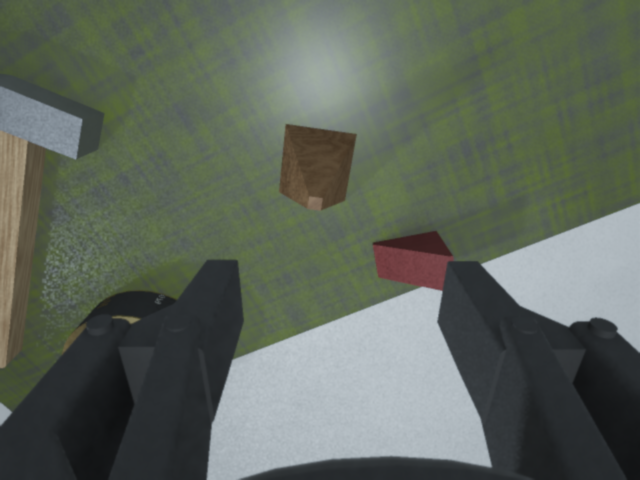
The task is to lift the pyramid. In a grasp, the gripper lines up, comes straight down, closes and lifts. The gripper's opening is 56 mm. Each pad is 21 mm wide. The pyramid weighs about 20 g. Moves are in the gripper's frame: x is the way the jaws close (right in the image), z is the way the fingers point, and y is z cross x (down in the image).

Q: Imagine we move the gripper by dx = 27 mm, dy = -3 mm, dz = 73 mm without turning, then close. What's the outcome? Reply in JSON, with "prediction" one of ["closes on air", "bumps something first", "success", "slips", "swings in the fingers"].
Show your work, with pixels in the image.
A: Open fingertips: (331, 196) and (456, 196)
Their height above the table: 44 mm
Way in: a finger hits the pyramid at (311, 209).
Answer: {"prediction": "bumps something first"}

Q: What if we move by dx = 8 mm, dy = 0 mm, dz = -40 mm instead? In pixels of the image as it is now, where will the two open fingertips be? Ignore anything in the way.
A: (244, 411) and (545, 413)

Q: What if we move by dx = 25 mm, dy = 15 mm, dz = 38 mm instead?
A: (327, 268) and (472, 269)

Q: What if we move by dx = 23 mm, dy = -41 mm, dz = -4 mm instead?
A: (325, 150) and (577, 151)

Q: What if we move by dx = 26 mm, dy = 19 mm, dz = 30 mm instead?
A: (330, 289) and (481, 290)

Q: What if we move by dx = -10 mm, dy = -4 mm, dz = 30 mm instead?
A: (228, 232) and (390, 233)

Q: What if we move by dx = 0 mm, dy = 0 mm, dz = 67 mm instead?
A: (269, 206) and (398, 207)

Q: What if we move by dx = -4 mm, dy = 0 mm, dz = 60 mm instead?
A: (257, 211) and (390, 212)

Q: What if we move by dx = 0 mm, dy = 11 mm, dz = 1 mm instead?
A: (244, 320) and (435, 321)
